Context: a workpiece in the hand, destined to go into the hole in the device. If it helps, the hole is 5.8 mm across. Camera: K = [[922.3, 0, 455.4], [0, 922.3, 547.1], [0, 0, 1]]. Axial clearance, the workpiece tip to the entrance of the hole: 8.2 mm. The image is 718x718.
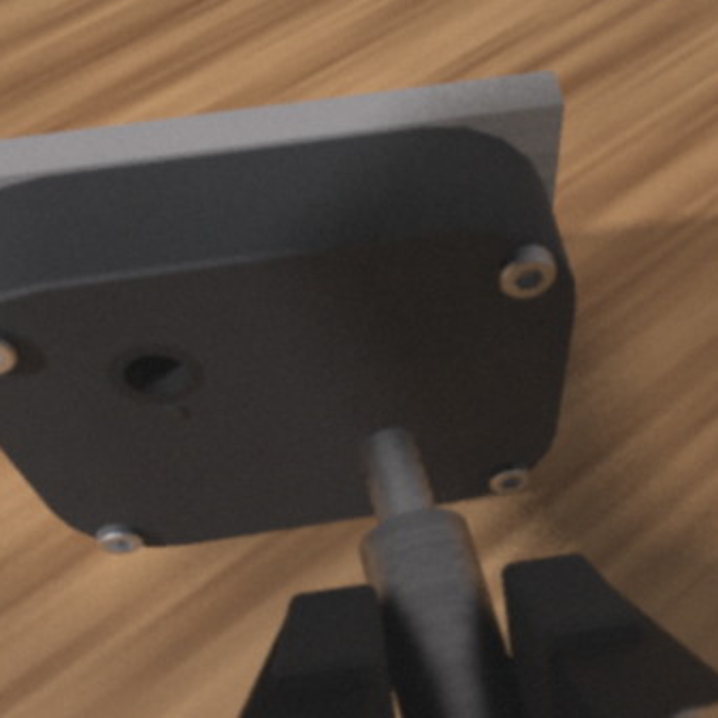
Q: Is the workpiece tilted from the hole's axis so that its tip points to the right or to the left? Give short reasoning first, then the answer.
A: Tip at (385, 439)
20 mm back along its center line: (439, 629)
If it were straight, that would be at (418, 633)
The difference has a component of 20.2 px to the right
At about 11.71 px/mm, that's 20.2 / 11.71 = 1.7 mm
Its rear end leans asin(1.7 / 20) = 5° that way, so its tip points to the left
Answer: left
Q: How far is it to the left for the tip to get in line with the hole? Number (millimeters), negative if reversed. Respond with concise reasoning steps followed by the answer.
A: Tip at (385, 439), hole at (156, 375)
Gap along the axis ≈ 8.2 mm
Pushed straight in, it lands at (373, 370)
Its miss has a component of 216.6 px to the right
Scale that way ≈ 10.65 px/mm
Offset = 216.6 / 10.65 = 20.3 mm
Answer: 20.3
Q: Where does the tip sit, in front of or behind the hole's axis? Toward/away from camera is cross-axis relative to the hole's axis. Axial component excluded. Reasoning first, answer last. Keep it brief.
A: Tip at (385, 439), hole at (156, 375)
Gap along the axis ≈ 8.2 mm
Pushed straight in, it lands at (373, 370)
Its miss has a component of 10.5 px away from the viewer
Scale that way ≈ 6.7 px/mm
Offset = 10.5 / 6.7 = 1.6 mm
Answer: behind
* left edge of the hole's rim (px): (123, 377)
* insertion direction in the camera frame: [-0.18, -0.88, 0.45]
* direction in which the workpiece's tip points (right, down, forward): [-0.26, -0.86, 0.44]
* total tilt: 5 degrees
